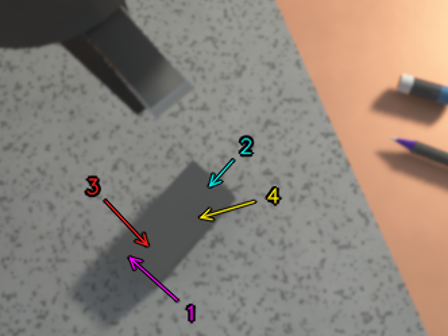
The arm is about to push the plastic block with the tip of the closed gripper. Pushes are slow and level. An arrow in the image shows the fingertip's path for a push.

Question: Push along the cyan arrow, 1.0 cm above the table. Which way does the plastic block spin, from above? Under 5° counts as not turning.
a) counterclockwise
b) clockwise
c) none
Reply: c
